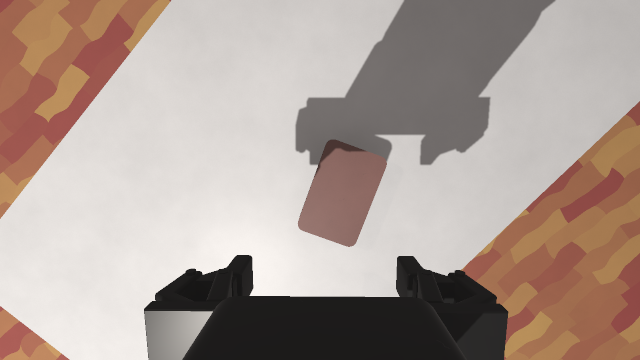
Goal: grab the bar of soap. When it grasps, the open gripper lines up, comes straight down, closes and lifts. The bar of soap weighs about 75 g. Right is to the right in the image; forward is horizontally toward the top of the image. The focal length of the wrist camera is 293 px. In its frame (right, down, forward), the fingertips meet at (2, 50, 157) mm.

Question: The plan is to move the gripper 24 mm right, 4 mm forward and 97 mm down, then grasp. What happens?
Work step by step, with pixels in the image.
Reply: Open fingertips: (307, 218) and (397, 218)
Their height above the table: 11 mm
Way in: a finger hits the bar of soap at (299, 227).
Answer: A finger hits the bar of soap on the way in.

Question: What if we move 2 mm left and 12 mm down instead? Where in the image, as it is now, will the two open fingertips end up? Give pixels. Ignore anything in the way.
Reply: (254, 263) and (387, 263)

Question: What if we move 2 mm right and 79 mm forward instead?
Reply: (251, 123) and (405, 123)
